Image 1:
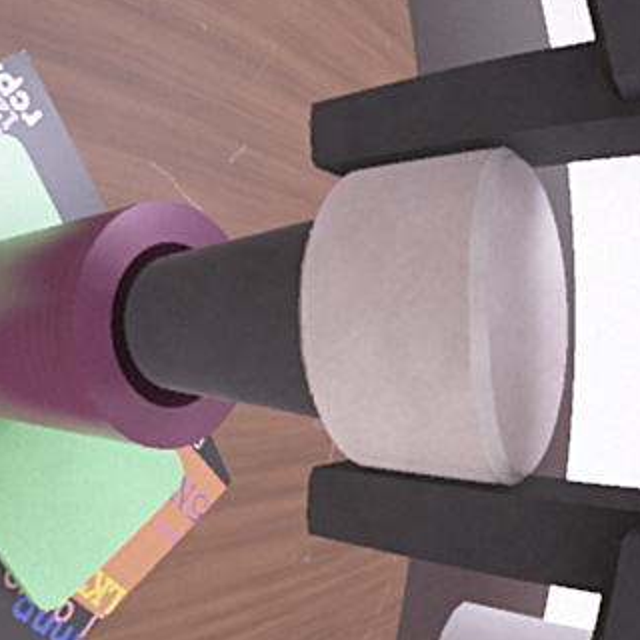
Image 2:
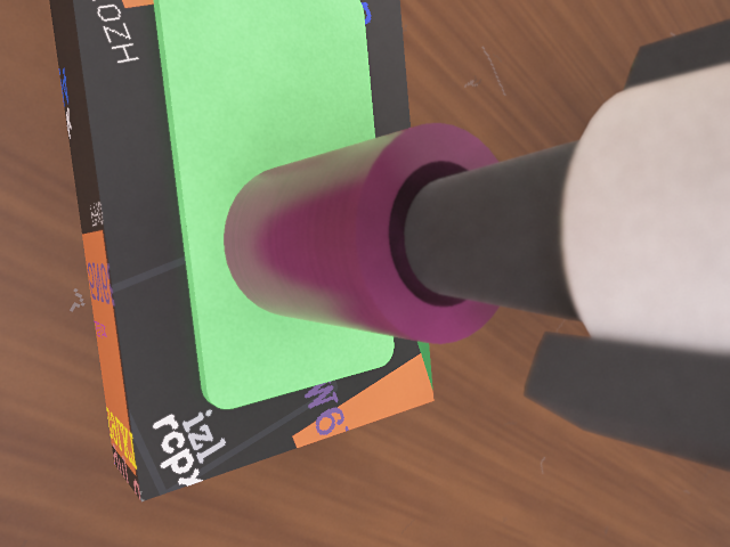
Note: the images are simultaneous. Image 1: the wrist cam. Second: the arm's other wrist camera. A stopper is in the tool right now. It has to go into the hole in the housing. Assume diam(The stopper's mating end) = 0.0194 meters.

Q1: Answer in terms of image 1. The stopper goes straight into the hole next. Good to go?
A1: Yes. It's lined up and straight, so push it straight in.
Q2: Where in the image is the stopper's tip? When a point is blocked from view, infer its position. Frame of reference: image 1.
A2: [176, 322]
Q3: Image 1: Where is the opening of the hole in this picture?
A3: [176, 324]
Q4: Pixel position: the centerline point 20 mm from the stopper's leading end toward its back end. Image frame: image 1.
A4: [313, 319]
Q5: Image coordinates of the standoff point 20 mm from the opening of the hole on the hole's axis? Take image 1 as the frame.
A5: [312, 322]
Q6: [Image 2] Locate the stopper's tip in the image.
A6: [449, 236]
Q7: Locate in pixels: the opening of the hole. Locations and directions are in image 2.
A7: [446, 234]
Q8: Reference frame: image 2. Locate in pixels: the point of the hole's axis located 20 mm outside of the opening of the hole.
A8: [571, 228]
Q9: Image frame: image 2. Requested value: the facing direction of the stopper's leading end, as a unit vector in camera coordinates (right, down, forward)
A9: [-0.57, -0.03, 0.82]
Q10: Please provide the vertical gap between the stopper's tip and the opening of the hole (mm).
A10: 0.4
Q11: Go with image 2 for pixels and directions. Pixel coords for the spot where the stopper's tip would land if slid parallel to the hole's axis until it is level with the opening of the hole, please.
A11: [447, 237]
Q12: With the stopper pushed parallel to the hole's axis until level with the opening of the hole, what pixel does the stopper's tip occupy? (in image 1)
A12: [174, 322]
